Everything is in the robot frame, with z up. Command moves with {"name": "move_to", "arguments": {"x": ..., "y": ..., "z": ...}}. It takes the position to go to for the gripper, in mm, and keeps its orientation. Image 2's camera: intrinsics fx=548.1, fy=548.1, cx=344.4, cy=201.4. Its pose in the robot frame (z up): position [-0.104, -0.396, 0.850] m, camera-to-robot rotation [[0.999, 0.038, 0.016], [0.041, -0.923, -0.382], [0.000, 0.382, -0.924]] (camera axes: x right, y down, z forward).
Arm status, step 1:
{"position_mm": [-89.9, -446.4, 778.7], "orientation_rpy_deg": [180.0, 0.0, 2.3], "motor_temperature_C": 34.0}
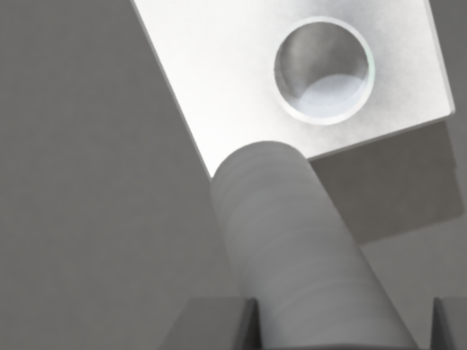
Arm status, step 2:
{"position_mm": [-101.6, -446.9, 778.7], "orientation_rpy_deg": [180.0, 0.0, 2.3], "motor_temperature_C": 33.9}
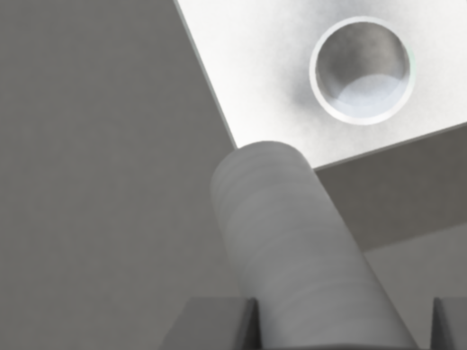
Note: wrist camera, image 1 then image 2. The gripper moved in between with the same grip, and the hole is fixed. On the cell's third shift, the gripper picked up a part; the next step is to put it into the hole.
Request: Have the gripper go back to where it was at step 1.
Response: {"name": "move_to", "arguments": {"x": -89.9, "y": -446.4, "z": 778.7}}

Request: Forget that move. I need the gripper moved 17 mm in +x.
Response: {"name": "move_to", "arguments": {"x": -84.6, "y": -446.9, "z": 778.7}}
